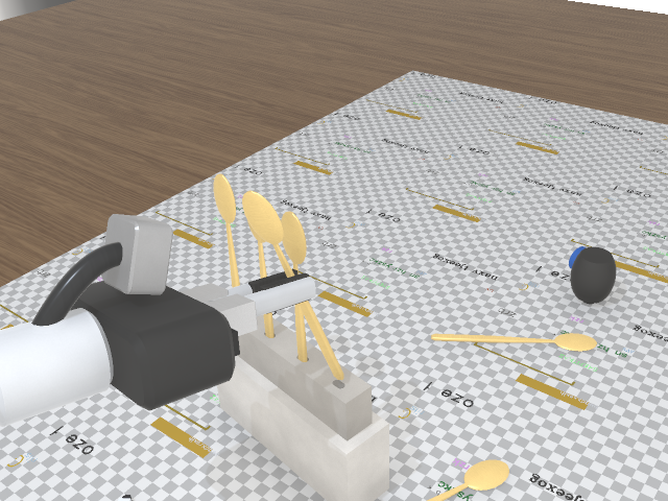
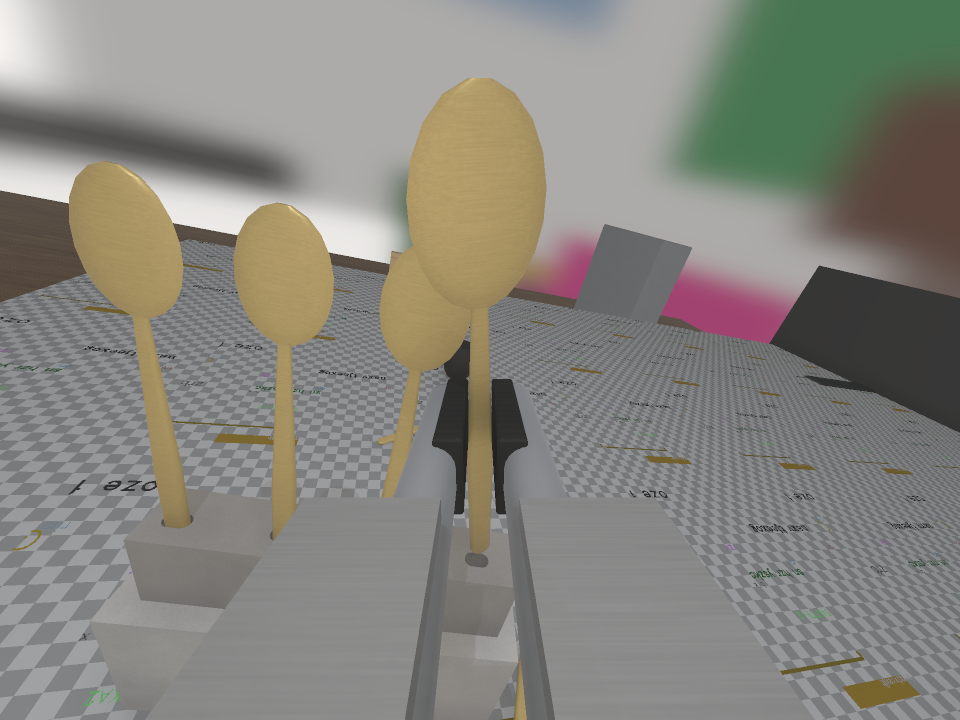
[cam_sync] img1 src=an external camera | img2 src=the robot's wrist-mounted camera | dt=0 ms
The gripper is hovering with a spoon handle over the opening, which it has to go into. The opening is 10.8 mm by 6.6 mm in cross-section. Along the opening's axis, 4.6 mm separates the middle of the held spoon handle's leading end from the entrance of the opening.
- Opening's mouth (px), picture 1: (338, 384)
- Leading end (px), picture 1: (340, 378)
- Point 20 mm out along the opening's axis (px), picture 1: (337, 363)
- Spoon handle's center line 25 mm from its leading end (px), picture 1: (328, 353)
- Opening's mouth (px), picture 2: (476, 559)
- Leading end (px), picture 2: (479, 549)
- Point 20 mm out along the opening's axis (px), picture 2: (487, 529)
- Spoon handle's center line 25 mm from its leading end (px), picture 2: (479, 521)
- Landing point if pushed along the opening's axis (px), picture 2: (477, 556)
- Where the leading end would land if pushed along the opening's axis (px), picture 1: (340, 383)
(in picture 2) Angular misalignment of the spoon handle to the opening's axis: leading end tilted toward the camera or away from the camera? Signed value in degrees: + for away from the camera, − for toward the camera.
17
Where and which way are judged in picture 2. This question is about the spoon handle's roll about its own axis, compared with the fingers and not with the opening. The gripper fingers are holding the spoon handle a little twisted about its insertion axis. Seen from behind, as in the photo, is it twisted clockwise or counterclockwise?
Counterclockwise
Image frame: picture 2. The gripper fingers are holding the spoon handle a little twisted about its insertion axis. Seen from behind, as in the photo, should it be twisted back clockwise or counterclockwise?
Clockwise
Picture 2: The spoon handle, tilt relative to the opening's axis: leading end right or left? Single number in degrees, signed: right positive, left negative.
8
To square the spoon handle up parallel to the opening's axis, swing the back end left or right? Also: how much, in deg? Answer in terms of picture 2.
8 degrees right
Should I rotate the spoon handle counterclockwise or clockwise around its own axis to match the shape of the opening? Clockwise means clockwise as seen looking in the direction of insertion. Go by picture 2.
Clockwise
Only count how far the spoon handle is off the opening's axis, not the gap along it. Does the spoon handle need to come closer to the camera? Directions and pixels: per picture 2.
Yes.
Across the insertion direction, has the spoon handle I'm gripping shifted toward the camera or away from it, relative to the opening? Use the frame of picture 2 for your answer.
It has shifted away from the camera.
